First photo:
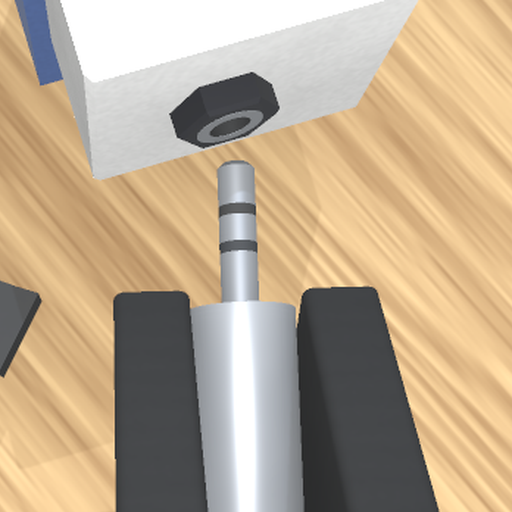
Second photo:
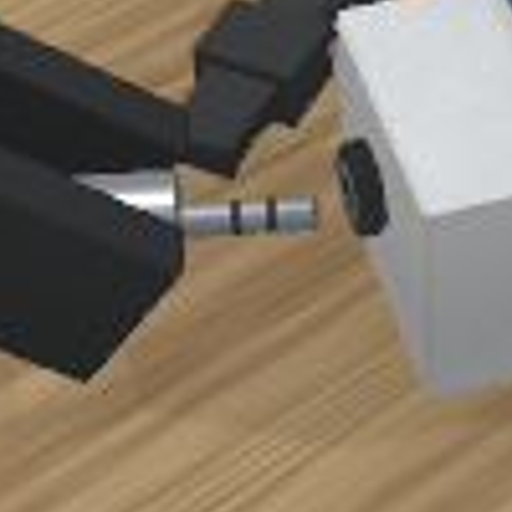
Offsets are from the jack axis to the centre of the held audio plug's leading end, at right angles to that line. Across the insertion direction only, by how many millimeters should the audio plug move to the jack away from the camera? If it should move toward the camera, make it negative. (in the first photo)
-2.1 mm
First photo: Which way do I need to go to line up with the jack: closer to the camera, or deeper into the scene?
Closer to the camera.
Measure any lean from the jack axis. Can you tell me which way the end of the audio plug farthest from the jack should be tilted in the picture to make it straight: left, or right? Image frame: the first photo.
Right
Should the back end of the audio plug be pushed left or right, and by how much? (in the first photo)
Right, 15°
